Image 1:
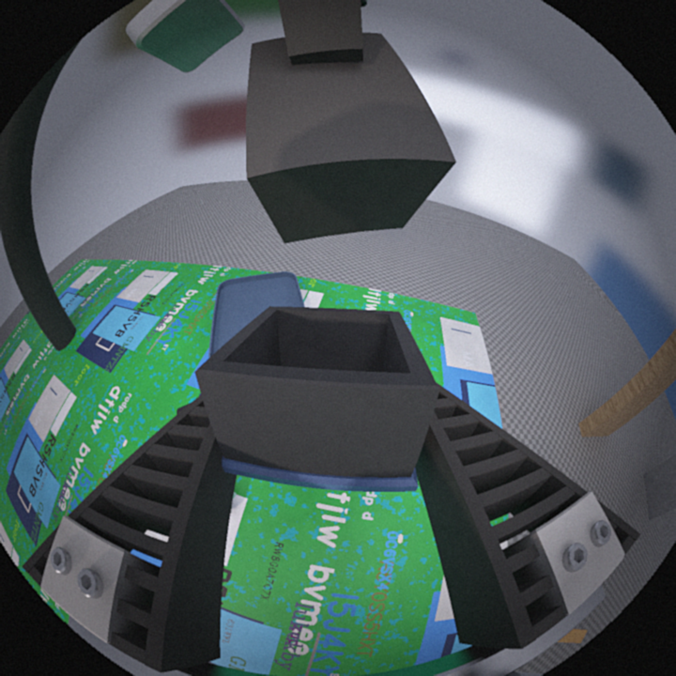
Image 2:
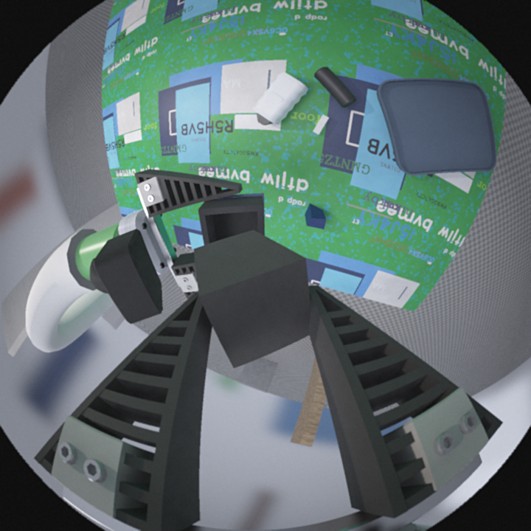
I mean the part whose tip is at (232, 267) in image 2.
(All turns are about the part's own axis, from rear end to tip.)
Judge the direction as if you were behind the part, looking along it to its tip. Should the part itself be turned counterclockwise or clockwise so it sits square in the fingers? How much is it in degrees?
Clockwise, 10°
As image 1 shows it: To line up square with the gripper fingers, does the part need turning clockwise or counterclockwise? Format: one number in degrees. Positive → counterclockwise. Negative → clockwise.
+10
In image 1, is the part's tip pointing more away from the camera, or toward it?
Toward
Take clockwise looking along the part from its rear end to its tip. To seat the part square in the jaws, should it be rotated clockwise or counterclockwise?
Clockwise
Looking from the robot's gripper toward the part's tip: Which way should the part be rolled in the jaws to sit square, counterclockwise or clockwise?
Clockwise
